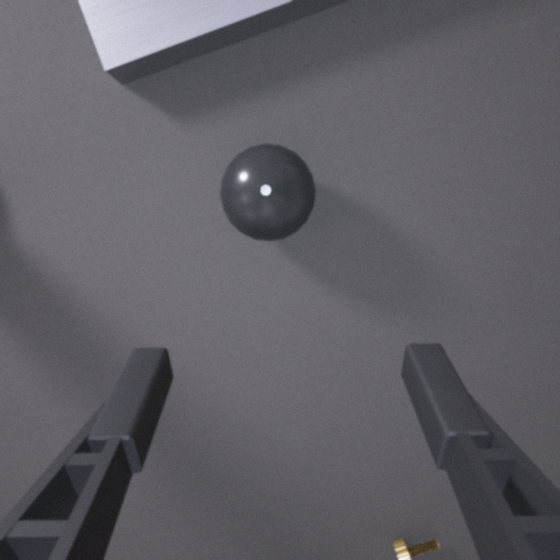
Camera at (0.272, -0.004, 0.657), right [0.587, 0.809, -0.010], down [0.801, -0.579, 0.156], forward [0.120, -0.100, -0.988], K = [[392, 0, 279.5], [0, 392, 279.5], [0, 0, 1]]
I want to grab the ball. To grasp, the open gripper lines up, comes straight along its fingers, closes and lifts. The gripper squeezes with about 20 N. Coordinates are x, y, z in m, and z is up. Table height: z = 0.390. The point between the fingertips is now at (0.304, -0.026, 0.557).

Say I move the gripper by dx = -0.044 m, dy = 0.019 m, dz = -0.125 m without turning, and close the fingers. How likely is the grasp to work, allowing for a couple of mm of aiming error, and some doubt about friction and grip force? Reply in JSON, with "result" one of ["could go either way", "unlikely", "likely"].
{"result": "could go either way"}

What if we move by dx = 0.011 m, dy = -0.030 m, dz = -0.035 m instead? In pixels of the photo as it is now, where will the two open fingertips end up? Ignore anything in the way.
(153, 396) and (322, 394)

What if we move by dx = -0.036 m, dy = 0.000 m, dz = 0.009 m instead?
(66, 260) and (330, 255)
